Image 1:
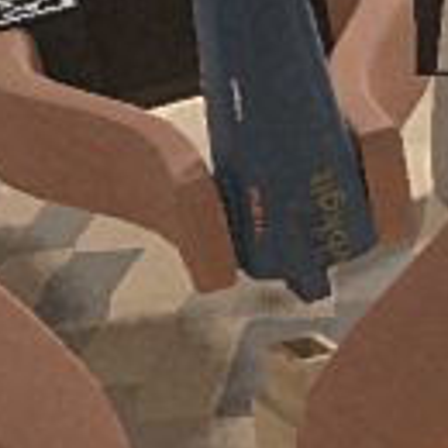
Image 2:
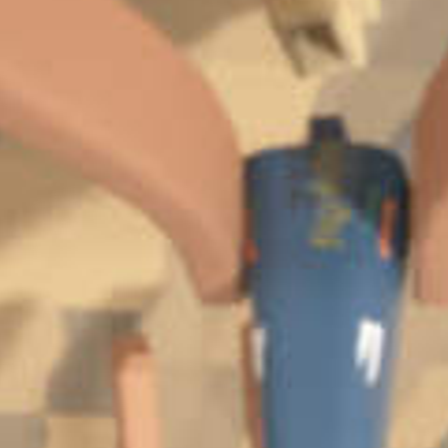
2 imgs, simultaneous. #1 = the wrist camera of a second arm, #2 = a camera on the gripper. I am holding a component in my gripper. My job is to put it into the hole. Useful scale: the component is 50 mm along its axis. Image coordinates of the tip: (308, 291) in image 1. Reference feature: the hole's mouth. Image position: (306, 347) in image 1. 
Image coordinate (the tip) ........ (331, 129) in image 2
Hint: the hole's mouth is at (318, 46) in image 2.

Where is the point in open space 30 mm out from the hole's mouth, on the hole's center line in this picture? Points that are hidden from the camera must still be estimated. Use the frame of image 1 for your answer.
(281, 120)
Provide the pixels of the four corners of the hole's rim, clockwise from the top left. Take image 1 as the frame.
(277, 343), (309, 335), (335, 351), (302, 359)
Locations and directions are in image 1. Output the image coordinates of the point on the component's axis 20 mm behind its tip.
(278, 143)
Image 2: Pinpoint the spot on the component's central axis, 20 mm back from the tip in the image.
(327, 296)
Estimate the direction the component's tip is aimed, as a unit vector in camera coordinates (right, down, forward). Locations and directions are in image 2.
[0.00, -0.96, 0.27]
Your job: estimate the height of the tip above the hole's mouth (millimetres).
8.8
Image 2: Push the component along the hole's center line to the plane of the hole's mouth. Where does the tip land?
(324, 66)
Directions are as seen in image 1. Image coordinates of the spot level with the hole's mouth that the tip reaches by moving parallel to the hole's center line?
(315, 355)
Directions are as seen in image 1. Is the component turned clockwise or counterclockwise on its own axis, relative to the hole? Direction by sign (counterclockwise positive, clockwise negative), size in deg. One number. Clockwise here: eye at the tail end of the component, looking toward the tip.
-4
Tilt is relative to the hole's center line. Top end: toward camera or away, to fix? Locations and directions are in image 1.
away
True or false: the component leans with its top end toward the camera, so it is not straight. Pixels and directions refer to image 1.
True
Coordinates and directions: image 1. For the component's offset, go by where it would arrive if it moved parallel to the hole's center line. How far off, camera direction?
4.0 mm too close to the camera.
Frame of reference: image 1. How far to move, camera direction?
4.0 mm away from the camera.
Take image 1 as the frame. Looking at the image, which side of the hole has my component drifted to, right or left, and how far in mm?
Right, 1.1 mm
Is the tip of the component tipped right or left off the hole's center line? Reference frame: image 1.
right
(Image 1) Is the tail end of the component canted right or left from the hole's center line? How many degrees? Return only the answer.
5° left
